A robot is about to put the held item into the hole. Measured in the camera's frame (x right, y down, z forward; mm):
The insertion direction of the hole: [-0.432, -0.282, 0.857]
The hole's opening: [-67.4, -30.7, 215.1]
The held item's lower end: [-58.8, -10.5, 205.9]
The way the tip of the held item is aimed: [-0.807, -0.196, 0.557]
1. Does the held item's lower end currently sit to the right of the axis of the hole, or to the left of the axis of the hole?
right
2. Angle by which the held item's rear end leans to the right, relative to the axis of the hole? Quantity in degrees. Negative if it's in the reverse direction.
+28
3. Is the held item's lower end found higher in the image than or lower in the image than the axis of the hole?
lower
